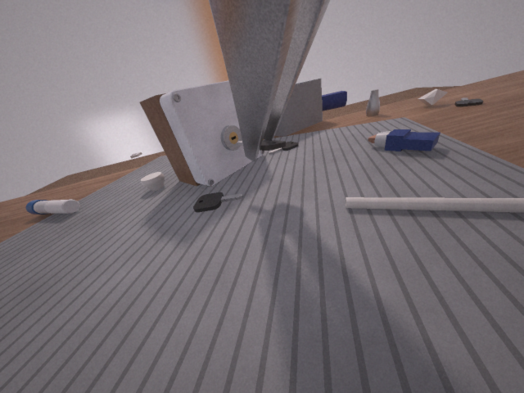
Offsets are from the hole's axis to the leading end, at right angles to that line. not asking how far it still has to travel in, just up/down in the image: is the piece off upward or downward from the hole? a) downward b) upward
a
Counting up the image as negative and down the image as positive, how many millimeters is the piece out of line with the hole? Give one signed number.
+5 mm
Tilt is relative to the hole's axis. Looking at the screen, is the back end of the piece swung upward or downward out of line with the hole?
downward
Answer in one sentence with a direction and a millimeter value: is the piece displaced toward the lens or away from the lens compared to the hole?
It is displaced 26 mm toward the lens.
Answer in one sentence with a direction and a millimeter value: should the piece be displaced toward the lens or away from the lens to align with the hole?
It should be displaced 26 mm away from the lens.
